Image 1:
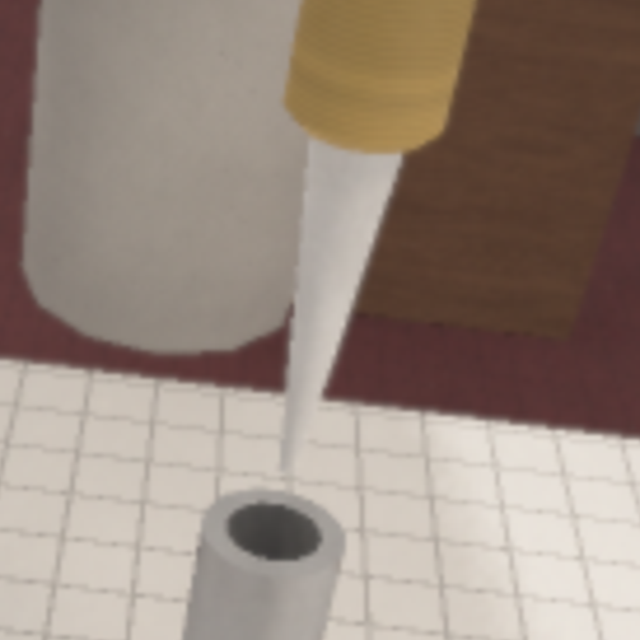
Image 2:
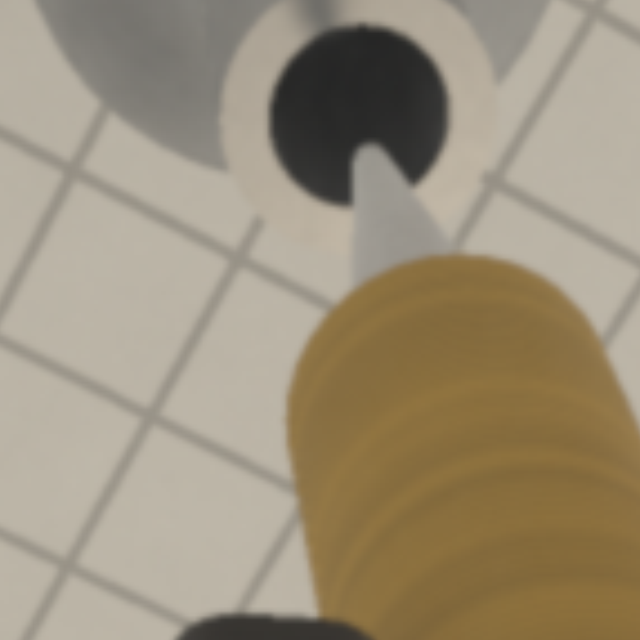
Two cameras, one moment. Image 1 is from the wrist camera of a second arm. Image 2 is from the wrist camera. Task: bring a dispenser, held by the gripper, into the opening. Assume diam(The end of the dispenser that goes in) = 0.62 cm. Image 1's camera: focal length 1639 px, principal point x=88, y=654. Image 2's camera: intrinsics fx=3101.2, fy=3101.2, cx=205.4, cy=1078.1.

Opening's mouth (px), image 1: x=273, y=531
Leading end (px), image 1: x=287, y=470
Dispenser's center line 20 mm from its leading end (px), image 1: x=340, y=219
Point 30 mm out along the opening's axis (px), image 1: x=350, y=158
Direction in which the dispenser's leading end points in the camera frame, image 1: [-0.10, 0.75, 0.65]
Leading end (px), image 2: x=370, y=161
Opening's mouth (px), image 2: x=359, y=117
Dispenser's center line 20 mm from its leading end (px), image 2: x=425, y=335
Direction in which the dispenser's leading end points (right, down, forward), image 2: [-0.04, -0.54, 0.84]
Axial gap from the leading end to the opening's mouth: 6 mm
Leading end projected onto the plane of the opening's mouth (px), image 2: x=358, y=120
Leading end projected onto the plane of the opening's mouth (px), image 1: x=274, y=532

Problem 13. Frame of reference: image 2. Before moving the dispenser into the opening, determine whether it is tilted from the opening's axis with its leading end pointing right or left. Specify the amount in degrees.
0°
